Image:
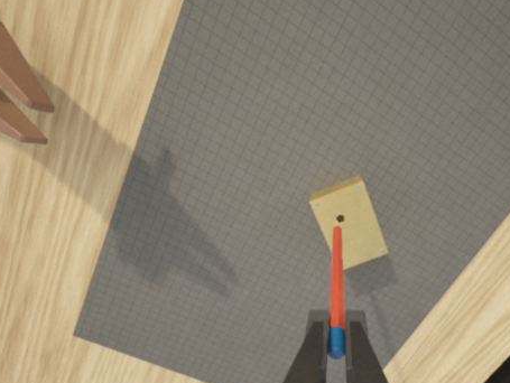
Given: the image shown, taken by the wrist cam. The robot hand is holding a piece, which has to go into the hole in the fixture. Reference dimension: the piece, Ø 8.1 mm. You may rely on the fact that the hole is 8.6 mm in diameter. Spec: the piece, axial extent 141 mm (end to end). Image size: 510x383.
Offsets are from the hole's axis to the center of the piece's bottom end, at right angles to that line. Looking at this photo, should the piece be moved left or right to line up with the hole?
It should be moved right.
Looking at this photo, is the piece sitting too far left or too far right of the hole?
It's sitting too far left.
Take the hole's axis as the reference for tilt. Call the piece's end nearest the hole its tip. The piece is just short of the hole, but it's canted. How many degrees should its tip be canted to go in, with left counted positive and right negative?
+3°
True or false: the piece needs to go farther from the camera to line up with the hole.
True
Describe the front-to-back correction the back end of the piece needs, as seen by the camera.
Leaning toward the camera
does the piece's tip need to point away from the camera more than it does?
yes
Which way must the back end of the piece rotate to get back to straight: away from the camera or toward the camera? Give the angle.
Toward the camera, 8°
